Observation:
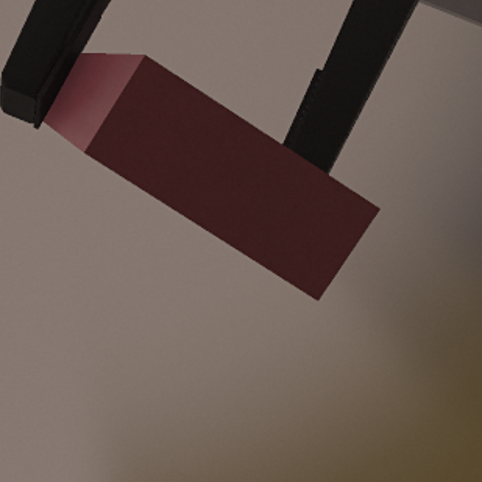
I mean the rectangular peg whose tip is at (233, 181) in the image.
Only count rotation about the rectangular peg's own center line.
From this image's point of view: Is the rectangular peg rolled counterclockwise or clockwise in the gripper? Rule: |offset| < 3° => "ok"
Clockwise

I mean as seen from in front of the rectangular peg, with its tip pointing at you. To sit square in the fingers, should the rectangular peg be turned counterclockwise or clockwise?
Counterclockwise

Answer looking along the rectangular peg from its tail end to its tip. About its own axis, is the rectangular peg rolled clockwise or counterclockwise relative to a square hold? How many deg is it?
Counterclockwise, 10°

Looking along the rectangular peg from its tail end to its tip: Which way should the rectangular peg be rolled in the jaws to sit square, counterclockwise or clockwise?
Clockwise
